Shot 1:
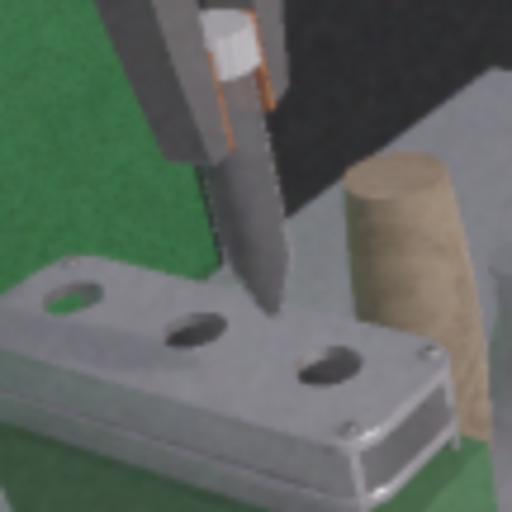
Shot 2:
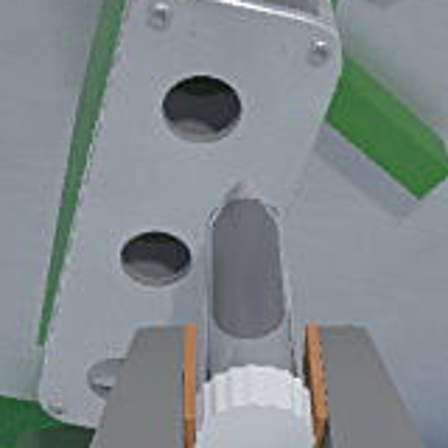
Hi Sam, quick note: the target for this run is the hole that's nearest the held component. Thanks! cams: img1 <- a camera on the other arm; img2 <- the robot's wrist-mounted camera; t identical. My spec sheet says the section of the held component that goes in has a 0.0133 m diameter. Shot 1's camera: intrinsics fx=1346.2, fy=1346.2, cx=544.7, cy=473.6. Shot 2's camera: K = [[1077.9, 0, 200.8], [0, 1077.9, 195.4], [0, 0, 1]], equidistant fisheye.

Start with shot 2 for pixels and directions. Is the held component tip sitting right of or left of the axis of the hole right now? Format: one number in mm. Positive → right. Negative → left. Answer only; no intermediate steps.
7.0
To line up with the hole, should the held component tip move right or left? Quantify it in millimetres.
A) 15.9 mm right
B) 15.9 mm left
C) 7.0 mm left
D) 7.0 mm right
C
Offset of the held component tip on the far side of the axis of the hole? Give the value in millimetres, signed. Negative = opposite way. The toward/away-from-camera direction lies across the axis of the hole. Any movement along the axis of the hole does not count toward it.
6.2
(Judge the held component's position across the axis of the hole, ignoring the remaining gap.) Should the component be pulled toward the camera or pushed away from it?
pulled
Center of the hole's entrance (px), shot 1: x=328, y=365
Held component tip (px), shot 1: x=273, y=315
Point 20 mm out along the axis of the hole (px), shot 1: x=310, y=284
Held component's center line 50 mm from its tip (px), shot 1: x=216, y=77
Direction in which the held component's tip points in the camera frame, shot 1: [0.08, 0.78, 0.62]
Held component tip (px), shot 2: x=242, y=187
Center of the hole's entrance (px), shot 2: x=201, y=110
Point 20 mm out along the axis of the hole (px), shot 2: x=201, y=171
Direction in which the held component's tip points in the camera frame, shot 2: [0.00, -0.60, 0.80]
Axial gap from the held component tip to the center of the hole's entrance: 16.4 mm
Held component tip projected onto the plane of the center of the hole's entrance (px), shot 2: x=239, y=136
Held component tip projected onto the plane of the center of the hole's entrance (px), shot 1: x=289, y=382
